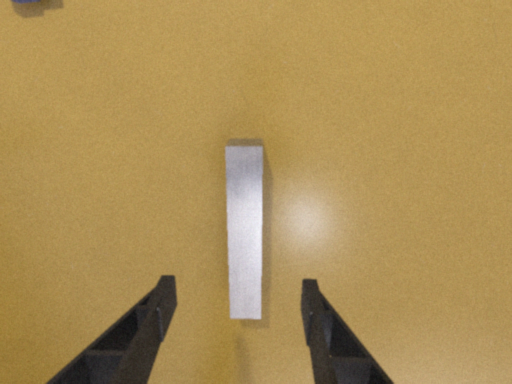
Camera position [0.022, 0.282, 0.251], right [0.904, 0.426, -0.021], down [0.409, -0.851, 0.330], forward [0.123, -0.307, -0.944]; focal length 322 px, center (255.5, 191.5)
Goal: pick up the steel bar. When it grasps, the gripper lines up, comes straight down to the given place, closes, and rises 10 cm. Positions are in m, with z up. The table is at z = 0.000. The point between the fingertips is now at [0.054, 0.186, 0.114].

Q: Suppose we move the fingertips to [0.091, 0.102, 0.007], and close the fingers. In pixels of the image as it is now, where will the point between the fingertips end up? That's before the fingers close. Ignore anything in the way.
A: [246, 303]

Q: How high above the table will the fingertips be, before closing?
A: 0.007 m

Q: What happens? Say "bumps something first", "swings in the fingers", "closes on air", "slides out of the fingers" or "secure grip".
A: swings in the fingers

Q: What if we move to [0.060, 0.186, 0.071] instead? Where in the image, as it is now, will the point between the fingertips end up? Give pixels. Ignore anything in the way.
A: [250, 252]

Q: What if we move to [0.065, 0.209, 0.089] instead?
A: [276, 239]

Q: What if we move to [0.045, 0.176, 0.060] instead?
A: [225, 246]

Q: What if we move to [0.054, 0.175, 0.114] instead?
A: [230, 307]
